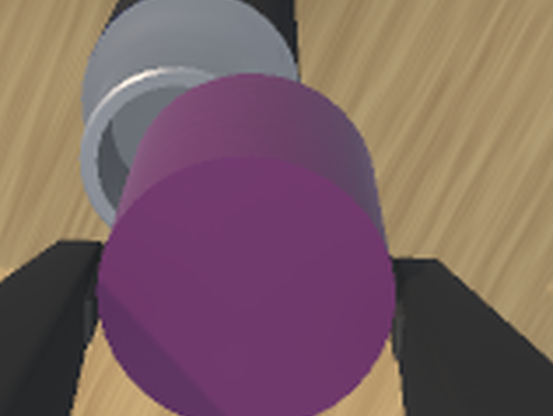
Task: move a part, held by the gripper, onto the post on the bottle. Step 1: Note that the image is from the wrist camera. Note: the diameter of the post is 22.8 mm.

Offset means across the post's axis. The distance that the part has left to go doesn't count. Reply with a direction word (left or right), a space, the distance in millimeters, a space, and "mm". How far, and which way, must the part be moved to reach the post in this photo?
left 9 mm
